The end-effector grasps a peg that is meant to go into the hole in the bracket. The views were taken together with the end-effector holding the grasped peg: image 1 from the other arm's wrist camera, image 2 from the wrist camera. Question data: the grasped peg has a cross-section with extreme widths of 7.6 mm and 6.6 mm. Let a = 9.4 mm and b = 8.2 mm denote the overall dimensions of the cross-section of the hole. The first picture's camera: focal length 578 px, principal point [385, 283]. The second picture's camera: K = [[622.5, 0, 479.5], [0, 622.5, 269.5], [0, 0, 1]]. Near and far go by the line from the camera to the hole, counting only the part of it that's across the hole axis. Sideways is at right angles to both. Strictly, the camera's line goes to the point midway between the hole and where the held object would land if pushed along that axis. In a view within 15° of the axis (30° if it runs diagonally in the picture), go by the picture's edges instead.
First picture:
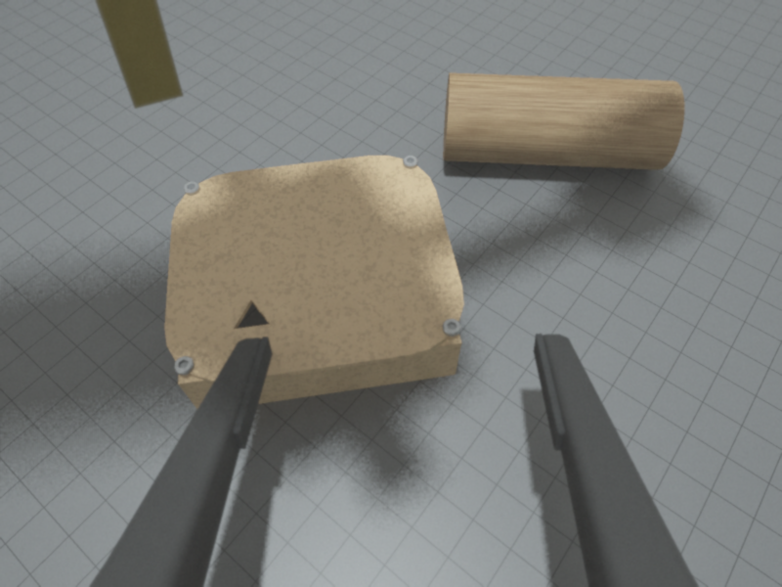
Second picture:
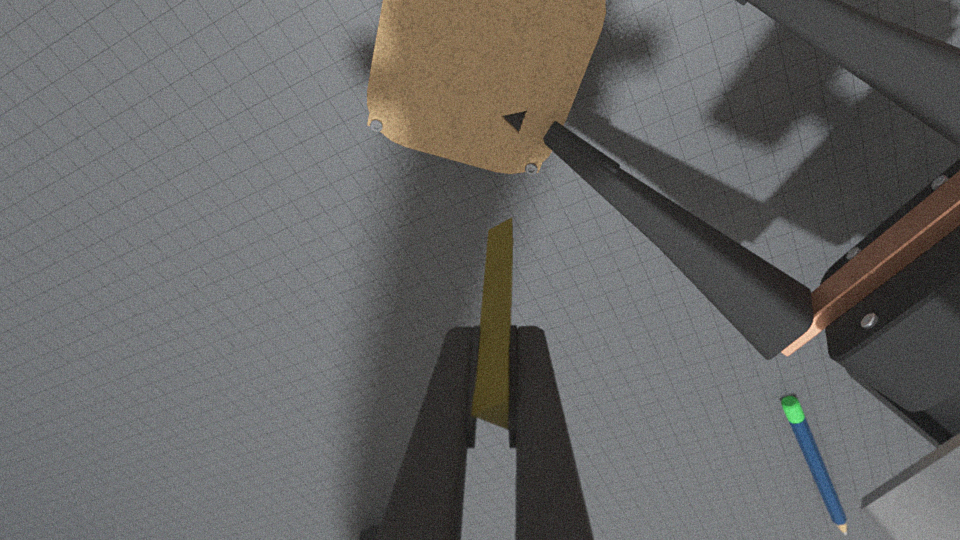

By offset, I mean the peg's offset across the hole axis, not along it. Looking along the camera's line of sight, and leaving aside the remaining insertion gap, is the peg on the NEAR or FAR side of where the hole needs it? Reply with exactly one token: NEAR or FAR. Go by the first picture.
FAR

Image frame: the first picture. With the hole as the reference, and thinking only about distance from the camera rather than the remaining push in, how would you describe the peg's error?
Further from the camera than the target

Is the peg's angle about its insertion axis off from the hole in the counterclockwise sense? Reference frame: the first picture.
Yes.

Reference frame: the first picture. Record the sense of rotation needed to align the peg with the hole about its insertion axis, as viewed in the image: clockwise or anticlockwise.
clockwise

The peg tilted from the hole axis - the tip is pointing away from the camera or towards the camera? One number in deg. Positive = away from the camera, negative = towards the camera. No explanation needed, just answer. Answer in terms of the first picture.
-0.3
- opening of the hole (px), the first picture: [251, 317]
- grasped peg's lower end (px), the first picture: [155, 94]
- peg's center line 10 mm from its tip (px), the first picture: [136, 35]
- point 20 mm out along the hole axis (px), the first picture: [233, 272]
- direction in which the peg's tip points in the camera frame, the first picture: [-0.05, 0.58, 0.81]
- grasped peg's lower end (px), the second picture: [504, 229]
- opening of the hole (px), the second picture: [515, 120]
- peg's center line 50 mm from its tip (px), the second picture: [498, 354]
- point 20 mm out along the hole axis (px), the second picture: [515, 146]
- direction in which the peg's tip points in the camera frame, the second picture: [0.06, -0.56, 0.83]
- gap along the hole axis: 67.0 mm
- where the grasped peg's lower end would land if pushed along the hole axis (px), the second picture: [508, 122]
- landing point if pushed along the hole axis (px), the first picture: [245, 310]
